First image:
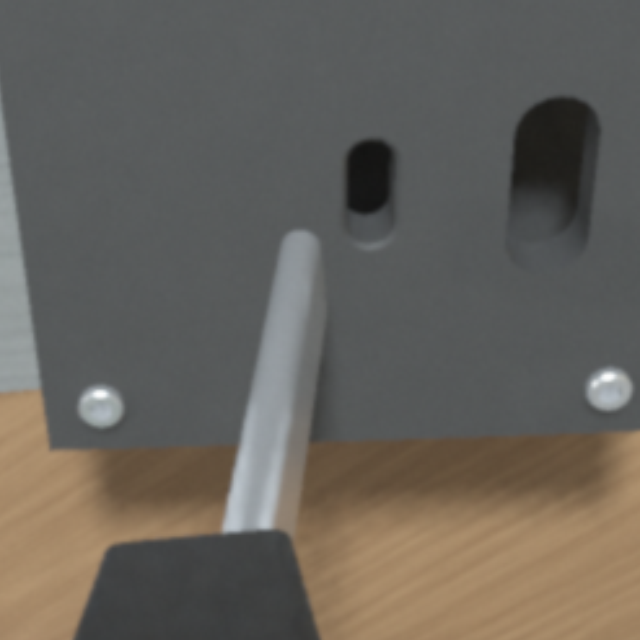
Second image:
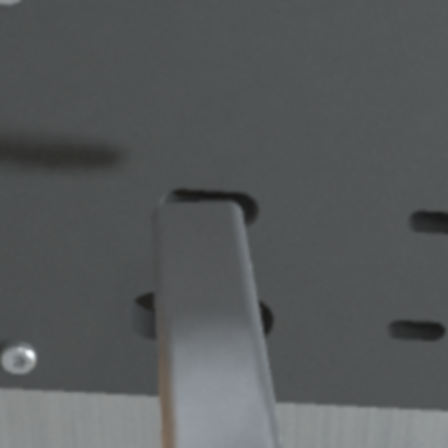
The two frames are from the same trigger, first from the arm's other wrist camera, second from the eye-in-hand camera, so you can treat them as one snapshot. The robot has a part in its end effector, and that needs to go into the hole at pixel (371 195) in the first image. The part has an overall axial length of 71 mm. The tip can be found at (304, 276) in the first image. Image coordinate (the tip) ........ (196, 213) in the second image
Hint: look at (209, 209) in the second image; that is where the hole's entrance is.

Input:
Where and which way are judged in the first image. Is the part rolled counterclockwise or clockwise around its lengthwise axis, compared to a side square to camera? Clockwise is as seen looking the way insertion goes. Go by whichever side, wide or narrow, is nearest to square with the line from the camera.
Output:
counterclockwise

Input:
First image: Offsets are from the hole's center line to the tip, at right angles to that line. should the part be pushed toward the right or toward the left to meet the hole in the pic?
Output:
toward the right

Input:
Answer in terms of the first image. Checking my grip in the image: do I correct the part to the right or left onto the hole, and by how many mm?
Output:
Right, 6.2 mm

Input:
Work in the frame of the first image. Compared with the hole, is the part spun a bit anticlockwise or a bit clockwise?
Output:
anticlockwise

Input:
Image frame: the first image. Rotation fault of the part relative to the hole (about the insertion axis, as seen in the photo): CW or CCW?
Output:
CCW

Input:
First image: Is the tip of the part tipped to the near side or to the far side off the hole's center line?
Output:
far side

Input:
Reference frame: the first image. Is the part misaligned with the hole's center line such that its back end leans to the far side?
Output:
no

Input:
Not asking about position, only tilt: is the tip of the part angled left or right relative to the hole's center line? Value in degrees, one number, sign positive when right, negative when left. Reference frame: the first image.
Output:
7

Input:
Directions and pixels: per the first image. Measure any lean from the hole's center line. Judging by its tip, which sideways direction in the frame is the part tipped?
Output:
Right

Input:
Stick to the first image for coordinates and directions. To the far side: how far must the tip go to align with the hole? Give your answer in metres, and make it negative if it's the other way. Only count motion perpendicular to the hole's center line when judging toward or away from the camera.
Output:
-0.0010
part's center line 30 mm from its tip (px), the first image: (265, 500)
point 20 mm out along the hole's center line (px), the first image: (390, 326)
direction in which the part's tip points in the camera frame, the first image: [0.13, -0.57, 0.81]
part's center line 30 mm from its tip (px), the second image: (215, 384)
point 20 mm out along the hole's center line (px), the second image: (207, 324)
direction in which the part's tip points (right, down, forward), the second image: [-0.08, -0.52, 0.85]
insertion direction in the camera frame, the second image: [-0.01, -0.62, 0.78]
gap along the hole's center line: 0.0101 m
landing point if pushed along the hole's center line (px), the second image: (197, 160)
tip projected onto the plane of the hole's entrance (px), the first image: (299, 214)

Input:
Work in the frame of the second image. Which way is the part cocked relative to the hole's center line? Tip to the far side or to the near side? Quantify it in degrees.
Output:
far side, 7°
